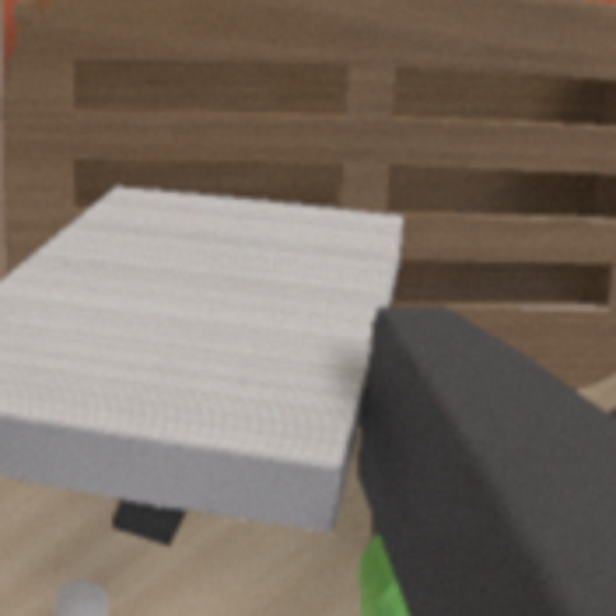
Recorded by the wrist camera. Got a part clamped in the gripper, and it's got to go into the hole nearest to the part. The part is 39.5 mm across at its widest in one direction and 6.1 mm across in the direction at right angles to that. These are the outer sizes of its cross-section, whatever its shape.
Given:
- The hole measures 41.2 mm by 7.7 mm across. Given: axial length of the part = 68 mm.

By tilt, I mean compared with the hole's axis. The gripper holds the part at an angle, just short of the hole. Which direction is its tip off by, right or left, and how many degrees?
Right, 16 degrees
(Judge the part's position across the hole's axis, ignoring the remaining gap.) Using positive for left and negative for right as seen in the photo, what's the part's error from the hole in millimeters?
-5.0 mm
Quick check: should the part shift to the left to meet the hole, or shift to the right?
It should shift to the left.
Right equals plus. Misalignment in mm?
5.0 mm
